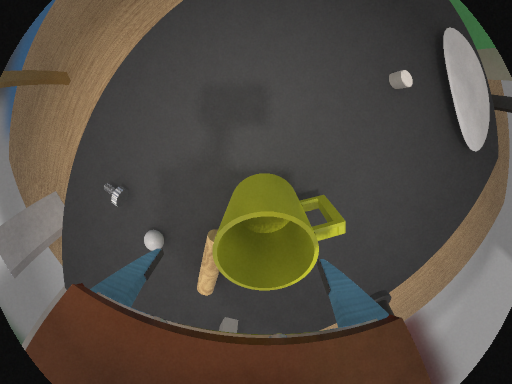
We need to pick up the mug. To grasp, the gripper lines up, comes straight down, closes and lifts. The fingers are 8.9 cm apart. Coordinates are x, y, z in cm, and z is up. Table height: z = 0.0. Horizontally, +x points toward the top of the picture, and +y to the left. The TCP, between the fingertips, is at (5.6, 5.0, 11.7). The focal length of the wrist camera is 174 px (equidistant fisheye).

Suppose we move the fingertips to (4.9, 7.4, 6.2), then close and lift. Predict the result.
It's held firmly, and lifts cleanly.

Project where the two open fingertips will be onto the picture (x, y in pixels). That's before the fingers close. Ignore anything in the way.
(170, 216) and (270, 223)

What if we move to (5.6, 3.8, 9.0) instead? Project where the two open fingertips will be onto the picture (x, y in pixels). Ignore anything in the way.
(195, 228) and (322, 233)

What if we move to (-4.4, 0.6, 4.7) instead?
(248, 279) and (320, 278)

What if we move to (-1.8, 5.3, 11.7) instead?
(187, 313) and (292, 321)

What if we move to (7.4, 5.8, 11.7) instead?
(143, 225) and (308, 237)
